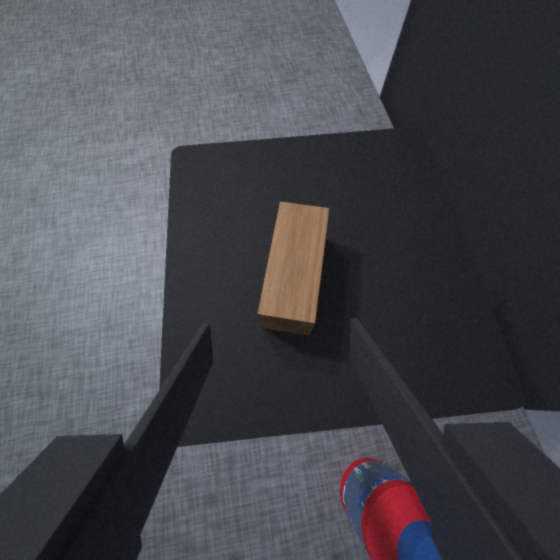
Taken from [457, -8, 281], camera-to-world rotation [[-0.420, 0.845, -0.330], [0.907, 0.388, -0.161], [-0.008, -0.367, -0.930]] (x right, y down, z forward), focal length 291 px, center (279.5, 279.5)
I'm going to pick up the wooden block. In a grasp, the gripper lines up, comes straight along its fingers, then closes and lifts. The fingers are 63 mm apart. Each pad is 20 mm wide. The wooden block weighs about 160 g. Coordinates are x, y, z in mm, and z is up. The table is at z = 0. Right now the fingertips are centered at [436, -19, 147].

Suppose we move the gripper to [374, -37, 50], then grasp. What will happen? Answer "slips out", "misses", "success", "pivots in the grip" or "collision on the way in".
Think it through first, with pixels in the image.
Open fingertips: [255, 285] and [330, 283]
Their height above the table: 50 mm
Way in: clear.
The fingers overlap it by 10 mm from their tips.
Width at the pads: 49 mm
Once gripped, the pads press on it about 15° from head-on.
Weight: about 160 g
Center of mass: [294, 269]
The pads can hold that.
Answer: success

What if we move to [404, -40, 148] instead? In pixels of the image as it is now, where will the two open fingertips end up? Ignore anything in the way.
[206, 266] and [332, 262]

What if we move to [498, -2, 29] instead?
[225, 453] and [308, 450]

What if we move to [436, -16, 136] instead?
[222, 348] and [350, 344]

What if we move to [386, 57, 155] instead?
[410, 309] and [552, 305]

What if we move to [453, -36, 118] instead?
[180, 367] and [297, 363]

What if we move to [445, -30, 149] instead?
[178, 350] and [319, 346]
